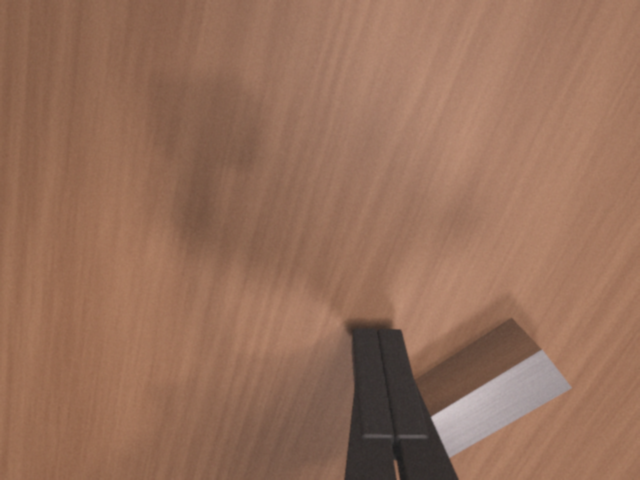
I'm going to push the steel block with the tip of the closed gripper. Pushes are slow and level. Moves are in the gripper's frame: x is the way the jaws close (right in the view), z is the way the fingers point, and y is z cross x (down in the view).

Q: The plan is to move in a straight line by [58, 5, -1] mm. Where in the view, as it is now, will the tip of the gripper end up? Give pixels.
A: [523, 352]

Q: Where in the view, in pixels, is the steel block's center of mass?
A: [479, 387]

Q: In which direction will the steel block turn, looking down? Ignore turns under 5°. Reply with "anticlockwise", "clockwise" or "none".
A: clockwise
